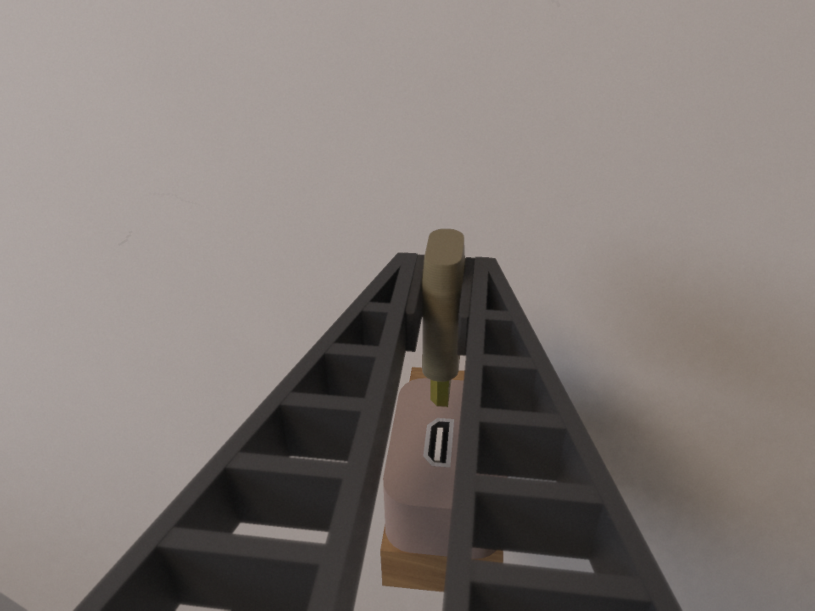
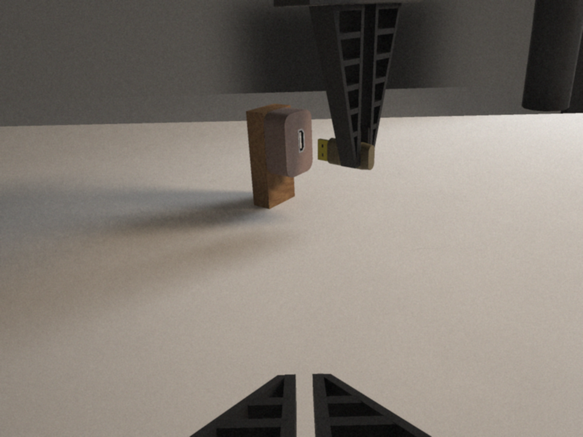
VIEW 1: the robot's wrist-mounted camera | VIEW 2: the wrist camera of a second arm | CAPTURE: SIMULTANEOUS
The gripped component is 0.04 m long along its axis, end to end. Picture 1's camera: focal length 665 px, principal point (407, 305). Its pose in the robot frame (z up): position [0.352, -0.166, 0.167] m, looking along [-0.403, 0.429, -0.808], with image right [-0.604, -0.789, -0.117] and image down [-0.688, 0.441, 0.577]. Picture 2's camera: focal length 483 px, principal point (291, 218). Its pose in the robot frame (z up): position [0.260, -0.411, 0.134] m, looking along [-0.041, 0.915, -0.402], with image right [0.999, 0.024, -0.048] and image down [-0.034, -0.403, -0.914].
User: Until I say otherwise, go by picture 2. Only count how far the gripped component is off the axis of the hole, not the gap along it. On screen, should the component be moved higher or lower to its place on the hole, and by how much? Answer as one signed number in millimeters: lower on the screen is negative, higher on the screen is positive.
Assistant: +3.7 mm
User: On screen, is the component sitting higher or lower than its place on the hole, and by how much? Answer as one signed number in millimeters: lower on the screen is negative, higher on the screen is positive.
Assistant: -3.7 mm
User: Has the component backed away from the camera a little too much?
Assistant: Yes
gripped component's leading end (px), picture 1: (441, 387)
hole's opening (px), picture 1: (438, 441)
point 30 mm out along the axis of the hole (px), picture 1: (440, 350)
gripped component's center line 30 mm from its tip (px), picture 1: (443, 285)
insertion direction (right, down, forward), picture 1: [0.01, 0.81, 0.58]
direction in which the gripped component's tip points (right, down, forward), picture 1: [0.01, 0.82, 0.57]
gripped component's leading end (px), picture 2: (319, 148)
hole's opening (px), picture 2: (301, 140)
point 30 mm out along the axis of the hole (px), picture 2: (338, 146)
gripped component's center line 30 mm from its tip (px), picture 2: (357, 155)
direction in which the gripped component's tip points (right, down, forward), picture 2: [-0.79, -0.22, 0.58]
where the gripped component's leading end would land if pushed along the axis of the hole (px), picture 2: (301, 145)
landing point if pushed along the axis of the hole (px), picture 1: (440, 430)
